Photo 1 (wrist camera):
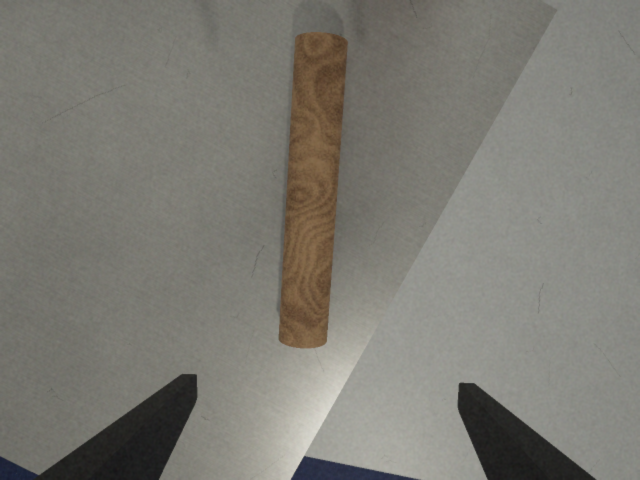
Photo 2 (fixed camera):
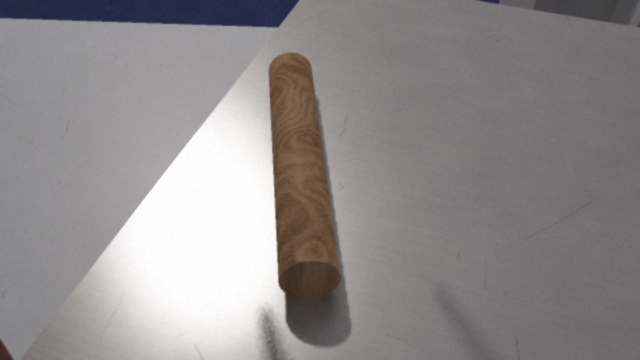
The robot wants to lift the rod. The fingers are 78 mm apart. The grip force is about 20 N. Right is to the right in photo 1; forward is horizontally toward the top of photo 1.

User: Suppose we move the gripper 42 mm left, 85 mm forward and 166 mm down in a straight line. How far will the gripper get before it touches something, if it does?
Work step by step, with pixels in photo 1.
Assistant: Path of the gripper's tip: (326, 390) to (264, 145)
Height above the table: 164 mm to -2 mm
After 162 mm, a finger hits the rod at (336, 158).
Answer: About 162 mm
